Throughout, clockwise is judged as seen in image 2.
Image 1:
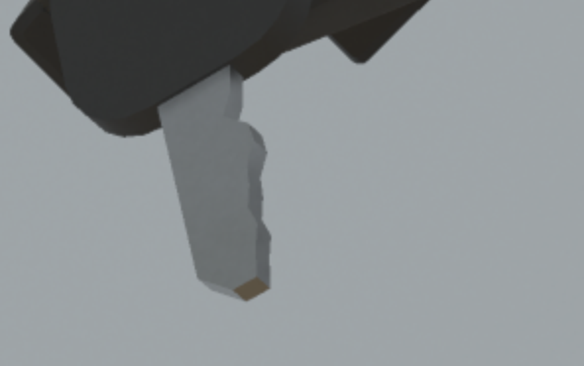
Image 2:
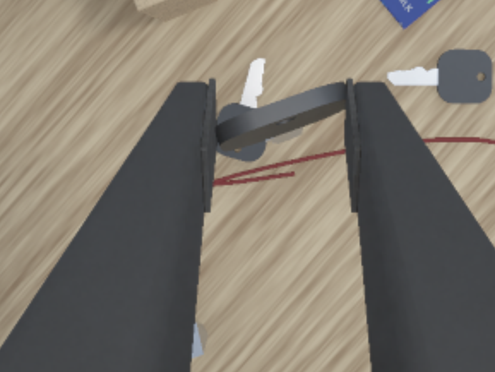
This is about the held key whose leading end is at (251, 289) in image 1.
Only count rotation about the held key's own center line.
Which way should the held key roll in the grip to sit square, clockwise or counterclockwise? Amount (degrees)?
20° clockwise
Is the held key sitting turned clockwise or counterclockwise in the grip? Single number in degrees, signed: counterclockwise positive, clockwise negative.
20
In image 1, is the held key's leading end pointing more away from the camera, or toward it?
Toward
